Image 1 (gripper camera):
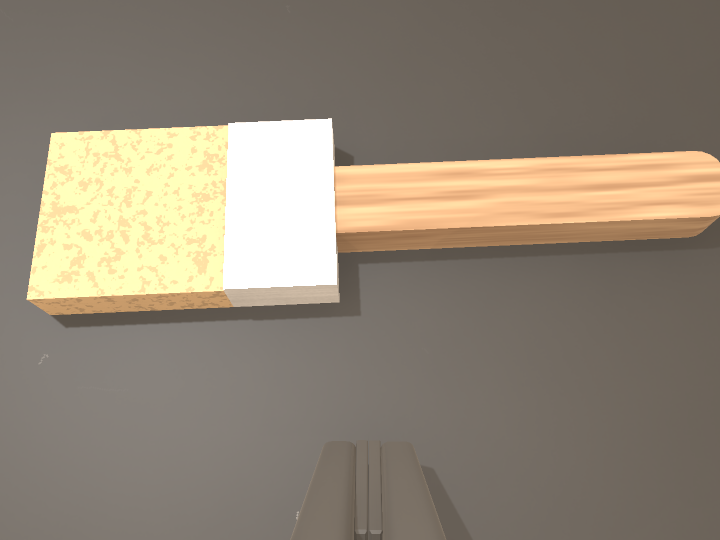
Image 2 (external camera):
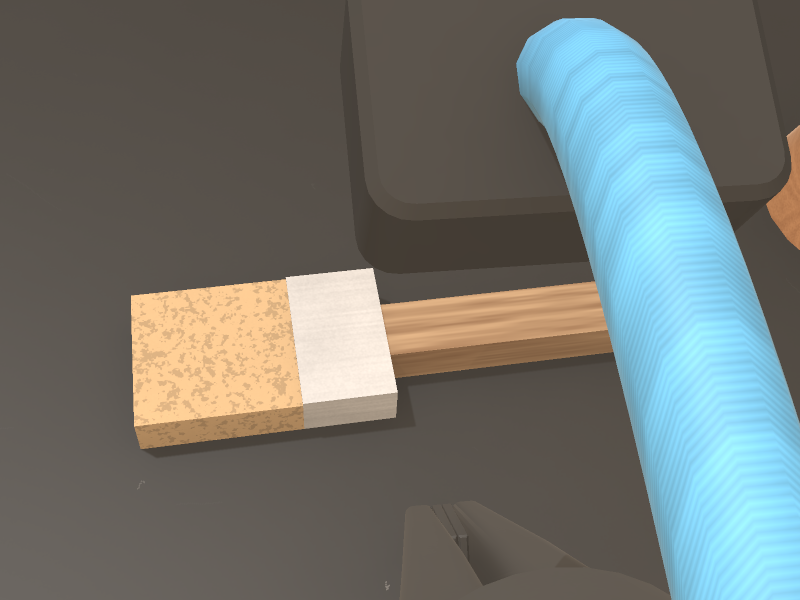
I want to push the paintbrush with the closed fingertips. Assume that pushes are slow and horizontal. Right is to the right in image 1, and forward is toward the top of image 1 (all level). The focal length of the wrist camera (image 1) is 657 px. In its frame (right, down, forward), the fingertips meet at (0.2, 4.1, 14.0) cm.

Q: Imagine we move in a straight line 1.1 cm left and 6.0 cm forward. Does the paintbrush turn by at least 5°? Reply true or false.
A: false
